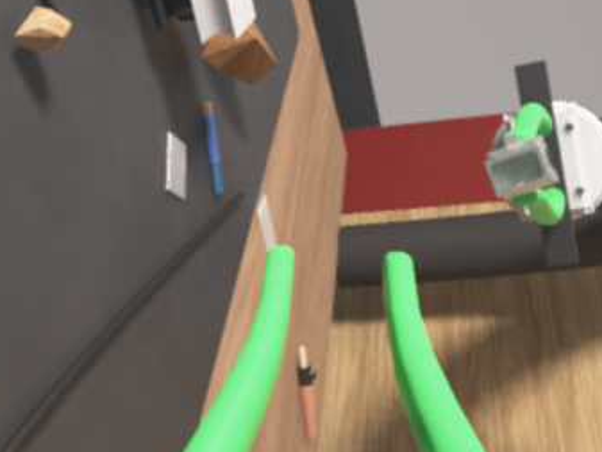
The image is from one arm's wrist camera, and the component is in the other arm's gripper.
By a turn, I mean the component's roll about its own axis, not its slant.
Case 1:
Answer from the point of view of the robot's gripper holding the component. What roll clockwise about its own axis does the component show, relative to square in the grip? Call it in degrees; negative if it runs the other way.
10.8
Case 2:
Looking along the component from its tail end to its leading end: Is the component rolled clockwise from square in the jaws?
yes
